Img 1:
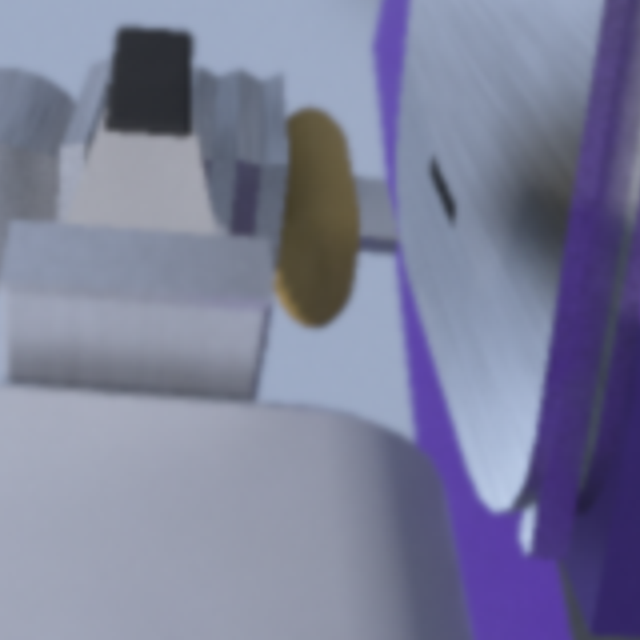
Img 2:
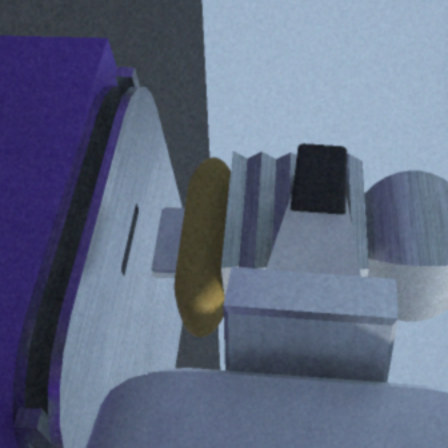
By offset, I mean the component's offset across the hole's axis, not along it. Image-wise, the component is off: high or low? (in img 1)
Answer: Low
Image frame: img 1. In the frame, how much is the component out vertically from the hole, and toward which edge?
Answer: 3.9 mm, toward the bottom edge
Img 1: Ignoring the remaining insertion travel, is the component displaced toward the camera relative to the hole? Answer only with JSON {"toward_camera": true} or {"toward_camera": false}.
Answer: {"toward_camera": true}
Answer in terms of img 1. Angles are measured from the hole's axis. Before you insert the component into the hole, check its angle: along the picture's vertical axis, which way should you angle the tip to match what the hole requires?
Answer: Up
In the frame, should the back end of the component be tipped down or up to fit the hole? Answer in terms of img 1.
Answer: down
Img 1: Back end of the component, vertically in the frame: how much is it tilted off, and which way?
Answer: 3°, up
